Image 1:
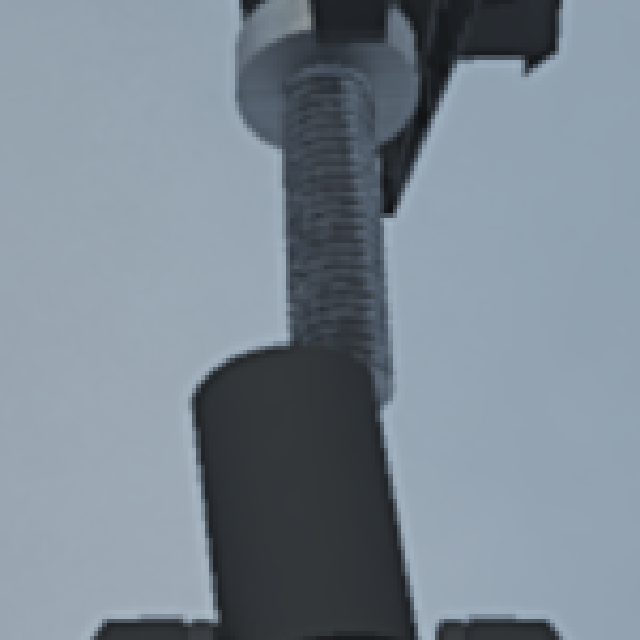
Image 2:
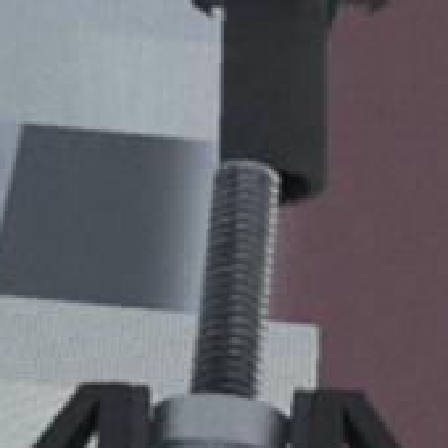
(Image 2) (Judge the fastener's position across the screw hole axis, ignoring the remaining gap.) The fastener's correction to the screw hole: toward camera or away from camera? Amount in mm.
Away from camera, 3 mm.
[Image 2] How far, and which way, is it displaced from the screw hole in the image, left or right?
2 mm left
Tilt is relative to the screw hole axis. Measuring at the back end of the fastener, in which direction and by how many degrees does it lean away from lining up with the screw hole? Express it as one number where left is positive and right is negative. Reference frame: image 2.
+4°
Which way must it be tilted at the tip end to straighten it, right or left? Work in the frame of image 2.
left
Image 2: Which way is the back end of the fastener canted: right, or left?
It's canted left.
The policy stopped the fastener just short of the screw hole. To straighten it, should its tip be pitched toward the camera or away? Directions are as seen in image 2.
Its tip should be pitched toward the camera.
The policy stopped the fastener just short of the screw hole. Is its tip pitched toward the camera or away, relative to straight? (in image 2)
Its tip is pitched away from the camera.
